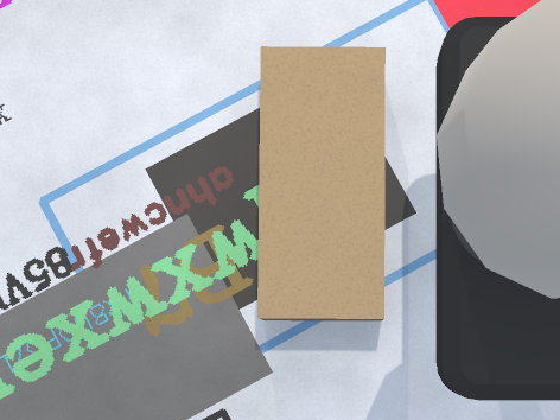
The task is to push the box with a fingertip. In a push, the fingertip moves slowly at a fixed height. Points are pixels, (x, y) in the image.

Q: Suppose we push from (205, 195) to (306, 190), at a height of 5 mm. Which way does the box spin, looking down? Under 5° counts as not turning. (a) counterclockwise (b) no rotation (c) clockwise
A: b
